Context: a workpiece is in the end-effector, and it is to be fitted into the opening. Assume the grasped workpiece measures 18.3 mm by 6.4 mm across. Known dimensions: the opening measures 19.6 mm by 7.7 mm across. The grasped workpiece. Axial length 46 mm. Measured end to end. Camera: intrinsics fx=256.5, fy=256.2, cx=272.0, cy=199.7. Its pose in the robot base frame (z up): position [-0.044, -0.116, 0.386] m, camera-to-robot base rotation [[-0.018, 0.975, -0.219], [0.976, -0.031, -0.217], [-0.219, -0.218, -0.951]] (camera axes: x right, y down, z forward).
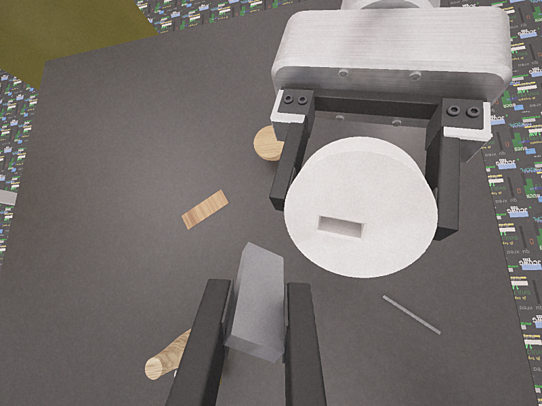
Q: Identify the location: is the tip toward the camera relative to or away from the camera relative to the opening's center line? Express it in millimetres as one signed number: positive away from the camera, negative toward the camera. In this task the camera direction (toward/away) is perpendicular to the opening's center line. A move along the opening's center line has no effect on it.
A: 21.8
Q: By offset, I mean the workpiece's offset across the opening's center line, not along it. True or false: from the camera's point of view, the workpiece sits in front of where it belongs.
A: False
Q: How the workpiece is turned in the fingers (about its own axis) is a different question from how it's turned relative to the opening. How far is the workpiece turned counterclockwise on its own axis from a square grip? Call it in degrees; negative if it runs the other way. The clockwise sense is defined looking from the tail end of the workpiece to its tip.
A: -26.5
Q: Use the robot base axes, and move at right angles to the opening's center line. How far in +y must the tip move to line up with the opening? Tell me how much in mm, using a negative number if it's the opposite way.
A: 33.8
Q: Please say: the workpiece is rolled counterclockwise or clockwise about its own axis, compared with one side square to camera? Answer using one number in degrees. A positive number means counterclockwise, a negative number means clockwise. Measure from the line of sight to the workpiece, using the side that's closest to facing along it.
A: -23.1
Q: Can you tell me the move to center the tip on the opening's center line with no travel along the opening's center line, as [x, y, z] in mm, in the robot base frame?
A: [-5.0, 33.8, 9.7]
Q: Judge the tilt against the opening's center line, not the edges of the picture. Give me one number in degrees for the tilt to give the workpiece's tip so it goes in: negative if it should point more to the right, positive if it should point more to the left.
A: -16.1°
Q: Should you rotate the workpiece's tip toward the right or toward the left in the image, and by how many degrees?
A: Toward the right, 16.1°
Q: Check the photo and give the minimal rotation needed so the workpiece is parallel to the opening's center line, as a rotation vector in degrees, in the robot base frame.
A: [13, -3, -10]
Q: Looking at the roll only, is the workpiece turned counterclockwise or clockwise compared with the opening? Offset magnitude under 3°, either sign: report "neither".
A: Clockwise
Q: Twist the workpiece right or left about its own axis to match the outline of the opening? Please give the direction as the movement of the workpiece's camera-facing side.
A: Left
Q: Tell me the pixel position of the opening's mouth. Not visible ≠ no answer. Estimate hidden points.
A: (339,228)
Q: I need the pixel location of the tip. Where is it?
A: (263,254)
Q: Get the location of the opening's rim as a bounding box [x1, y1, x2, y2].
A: [316, 216, 364, 240]
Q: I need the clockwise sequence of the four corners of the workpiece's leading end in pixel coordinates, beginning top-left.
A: (248,241), (283,257), (276,266), (242,251)
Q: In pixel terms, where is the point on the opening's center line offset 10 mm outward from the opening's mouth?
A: (337,240)
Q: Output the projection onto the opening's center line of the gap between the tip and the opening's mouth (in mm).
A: 10.9 mm
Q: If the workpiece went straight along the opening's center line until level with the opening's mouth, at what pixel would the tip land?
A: (270,240)
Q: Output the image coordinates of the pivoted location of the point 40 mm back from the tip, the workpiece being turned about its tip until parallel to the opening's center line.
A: (222,325)
